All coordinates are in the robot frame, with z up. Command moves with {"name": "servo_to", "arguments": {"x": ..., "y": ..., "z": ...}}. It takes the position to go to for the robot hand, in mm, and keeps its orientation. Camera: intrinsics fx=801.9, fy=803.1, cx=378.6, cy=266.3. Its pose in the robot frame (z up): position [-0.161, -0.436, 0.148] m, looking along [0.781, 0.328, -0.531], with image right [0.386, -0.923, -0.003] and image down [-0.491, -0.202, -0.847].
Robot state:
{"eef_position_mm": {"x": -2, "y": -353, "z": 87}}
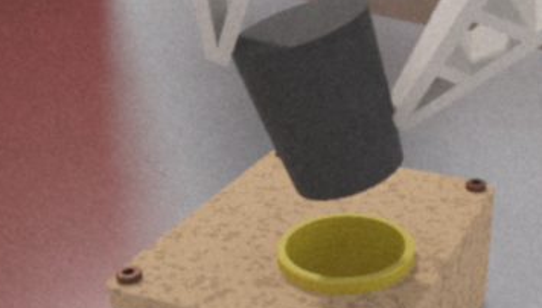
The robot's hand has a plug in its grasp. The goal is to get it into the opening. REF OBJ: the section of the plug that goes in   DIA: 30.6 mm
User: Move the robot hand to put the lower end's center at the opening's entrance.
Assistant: {"name": "servo_to", "arguments": {"x": -2, "y": -351, "z": 65}}
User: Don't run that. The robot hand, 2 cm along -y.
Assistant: {"name": "servo_to", "arguments": {"x": -2, "y": -373, "z": 87}}
